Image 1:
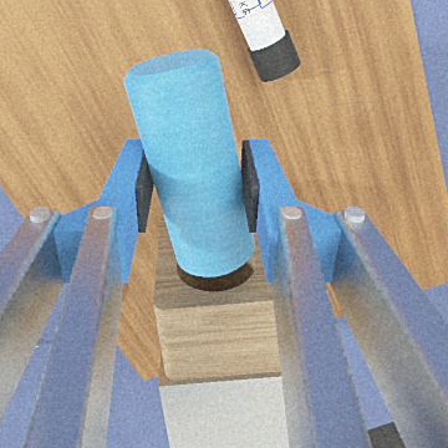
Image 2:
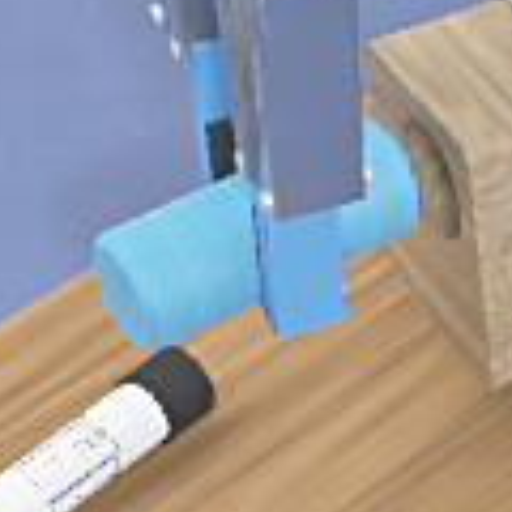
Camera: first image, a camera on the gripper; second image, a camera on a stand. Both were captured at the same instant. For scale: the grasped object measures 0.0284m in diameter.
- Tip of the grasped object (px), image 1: (216, 253)
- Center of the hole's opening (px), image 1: (215, 263)
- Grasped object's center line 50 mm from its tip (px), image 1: (184, 125)
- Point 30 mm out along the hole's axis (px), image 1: (209, 195)
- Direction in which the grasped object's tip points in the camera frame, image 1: [0.21, 0.88, 0.43]
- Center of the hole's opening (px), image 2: (431, 179)
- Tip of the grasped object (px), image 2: (392, 171)
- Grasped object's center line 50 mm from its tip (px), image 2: (201, 259)
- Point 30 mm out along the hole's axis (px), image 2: (313, 222)
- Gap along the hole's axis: 9 mm
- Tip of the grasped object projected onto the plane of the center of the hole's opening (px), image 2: (428, 158)
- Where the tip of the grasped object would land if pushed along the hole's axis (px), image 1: (217, 273)

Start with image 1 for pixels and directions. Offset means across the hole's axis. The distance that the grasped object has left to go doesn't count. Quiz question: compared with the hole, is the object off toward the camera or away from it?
Toward it

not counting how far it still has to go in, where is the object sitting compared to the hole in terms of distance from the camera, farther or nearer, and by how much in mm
nearer, 6 mm

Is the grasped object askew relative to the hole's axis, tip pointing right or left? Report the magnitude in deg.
Right, 7 degrees

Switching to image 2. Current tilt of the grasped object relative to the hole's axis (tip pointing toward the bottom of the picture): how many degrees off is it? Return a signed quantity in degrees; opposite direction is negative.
-5
